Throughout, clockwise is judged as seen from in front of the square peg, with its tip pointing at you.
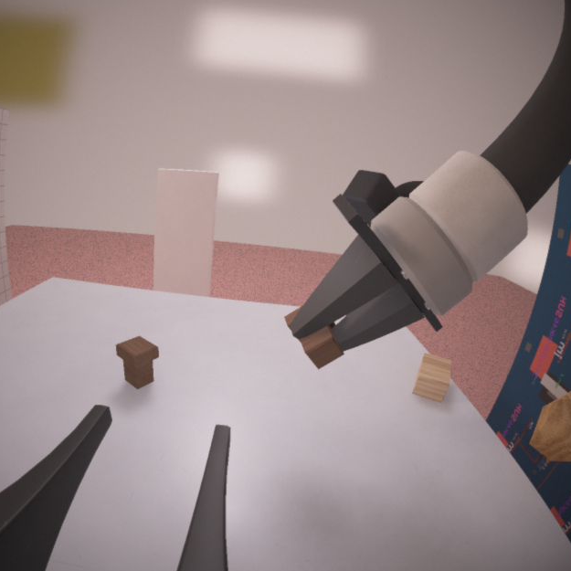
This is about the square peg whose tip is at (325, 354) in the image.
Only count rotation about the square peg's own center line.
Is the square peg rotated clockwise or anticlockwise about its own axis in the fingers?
Clockwise
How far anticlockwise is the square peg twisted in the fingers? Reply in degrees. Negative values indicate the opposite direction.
-13
